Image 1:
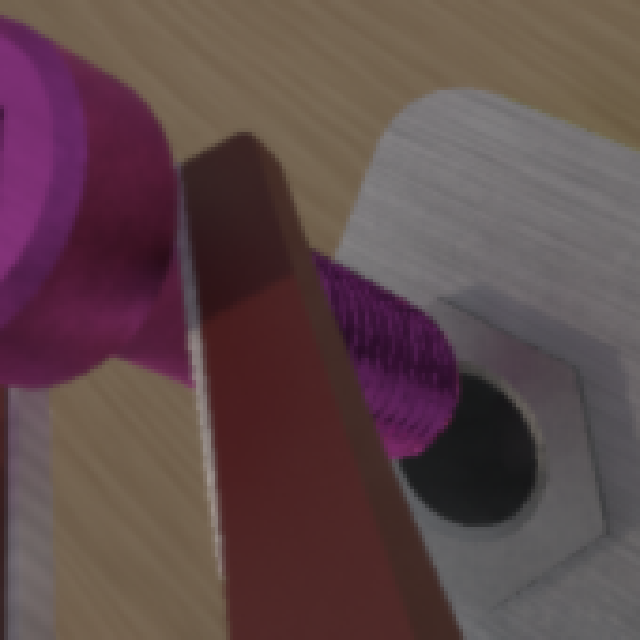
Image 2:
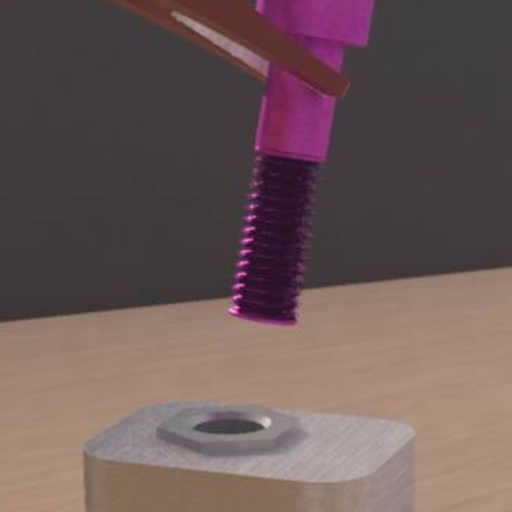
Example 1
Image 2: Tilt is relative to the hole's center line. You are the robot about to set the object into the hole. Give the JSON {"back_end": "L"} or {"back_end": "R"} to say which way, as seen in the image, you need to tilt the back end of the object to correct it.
{"back_end": "L"}
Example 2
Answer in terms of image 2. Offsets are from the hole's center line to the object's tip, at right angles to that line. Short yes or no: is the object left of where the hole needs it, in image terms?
No
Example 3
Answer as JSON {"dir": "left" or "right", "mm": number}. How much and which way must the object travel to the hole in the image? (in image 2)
{"dir": "left", "mm": 7.9}
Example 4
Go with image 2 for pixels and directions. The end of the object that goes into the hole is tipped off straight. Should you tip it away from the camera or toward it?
away
